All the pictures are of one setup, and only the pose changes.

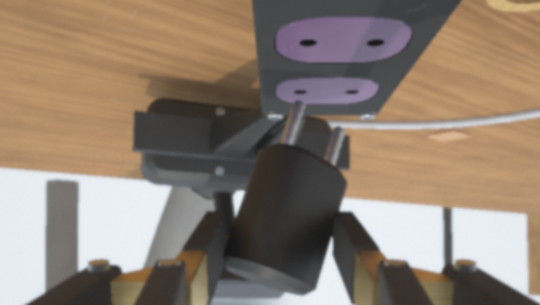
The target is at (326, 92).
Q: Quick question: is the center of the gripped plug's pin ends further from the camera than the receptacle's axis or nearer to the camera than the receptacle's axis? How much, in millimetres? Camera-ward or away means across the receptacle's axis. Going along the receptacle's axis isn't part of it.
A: nearer, 5 mm
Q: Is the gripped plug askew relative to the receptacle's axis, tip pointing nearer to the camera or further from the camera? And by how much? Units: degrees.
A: further, 12°
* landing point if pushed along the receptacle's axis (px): (320, 88)

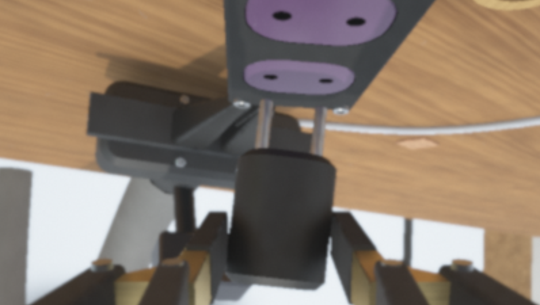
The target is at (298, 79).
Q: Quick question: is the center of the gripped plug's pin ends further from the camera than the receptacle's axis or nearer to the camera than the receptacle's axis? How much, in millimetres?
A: further, 2 mm
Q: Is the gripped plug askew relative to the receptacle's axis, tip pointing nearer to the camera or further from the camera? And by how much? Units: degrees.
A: further, 1°
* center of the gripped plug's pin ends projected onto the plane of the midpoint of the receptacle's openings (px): (295, 81)

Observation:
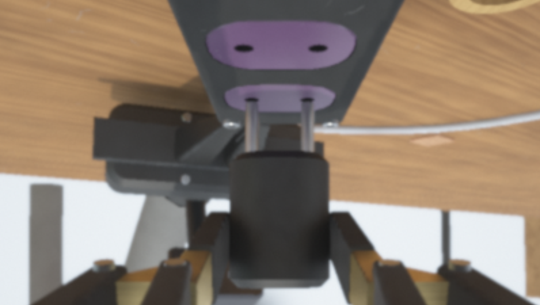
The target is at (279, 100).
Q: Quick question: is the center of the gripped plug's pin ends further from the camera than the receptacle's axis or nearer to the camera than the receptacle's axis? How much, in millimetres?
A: 0 mm
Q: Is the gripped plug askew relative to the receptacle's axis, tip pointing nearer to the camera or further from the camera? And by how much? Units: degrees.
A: 0°
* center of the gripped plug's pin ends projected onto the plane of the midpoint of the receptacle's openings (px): (279, 100)

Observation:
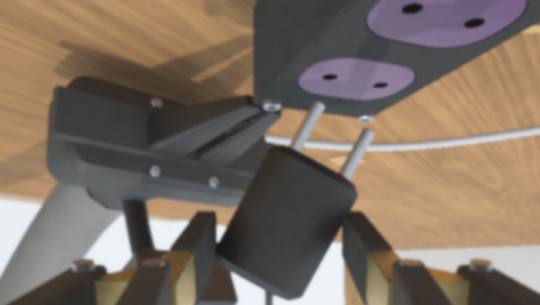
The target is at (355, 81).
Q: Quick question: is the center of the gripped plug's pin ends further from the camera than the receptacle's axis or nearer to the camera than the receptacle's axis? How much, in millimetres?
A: further, 3 mm
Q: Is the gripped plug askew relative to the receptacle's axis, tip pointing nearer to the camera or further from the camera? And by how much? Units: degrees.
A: nearer, 4°
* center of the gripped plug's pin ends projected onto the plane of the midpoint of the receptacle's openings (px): (344, 86)

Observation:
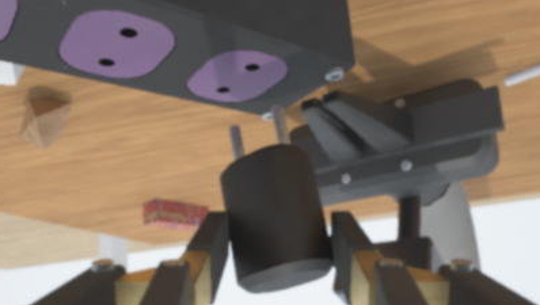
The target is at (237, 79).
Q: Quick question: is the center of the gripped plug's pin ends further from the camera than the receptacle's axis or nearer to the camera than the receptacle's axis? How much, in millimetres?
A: further, 7 mm
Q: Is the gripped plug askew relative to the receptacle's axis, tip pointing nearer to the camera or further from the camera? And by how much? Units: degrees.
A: further, 8°
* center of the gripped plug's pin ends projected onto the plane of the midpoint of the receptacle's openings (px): (252, 87)

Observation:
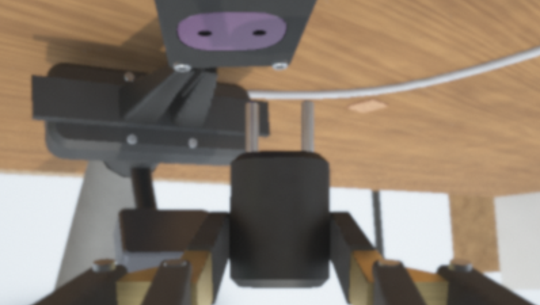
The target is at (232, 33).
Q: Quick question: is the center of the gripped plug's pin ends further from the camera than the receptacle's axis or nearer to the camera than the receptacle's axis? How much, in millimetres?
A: nearer, 2 mm
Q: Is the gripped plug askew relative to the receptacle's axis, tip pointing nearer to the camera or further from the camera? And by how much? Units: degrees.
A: 0°
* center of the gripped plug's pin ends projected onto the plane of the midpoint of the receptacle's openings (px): (274, 27)

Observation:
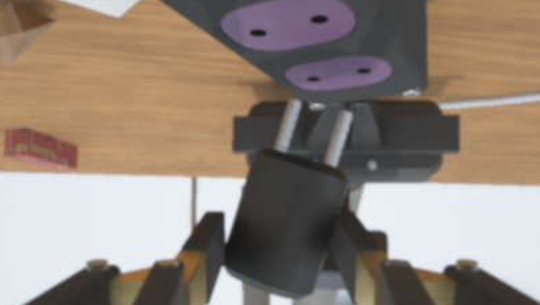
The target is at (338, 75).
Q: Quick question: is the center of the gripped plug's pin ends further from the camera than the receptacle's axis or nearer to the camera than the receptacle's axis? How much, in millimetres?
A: nearer, 15 mm
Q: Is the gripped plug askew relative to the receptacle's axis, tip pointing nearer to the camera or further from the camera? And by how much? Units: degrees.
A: nearer, 7°
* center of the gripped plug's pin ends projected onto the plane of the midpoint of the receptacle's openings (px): (320, 59)

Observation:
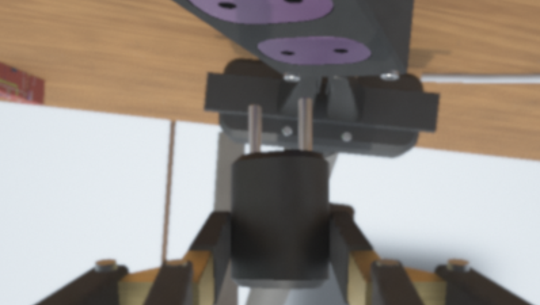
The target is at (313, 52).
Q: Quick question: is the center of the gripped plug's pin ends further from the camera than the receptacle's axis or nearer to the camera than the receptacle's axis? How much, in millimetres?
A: 0 mm
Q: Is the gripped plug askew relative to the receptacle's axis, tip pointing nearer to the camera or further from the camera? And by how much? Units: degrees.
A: further, 6°
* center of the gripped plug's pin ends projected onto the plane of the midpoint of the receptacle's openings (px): (283, 50)
